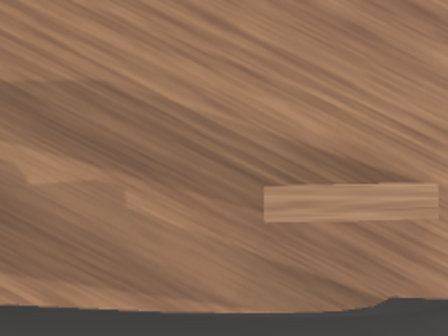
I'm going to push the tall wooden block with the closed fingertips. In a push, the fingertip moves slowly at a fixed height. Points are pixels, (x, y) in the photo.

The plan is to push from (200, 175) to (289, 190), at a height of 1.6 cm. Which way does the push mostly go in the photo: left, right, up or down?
right

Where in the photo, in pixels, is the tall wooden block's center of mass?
(355, 202)

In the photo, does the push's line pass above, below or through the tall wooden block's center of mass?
Through it

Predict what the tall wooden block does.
It slides along with almost no turn.
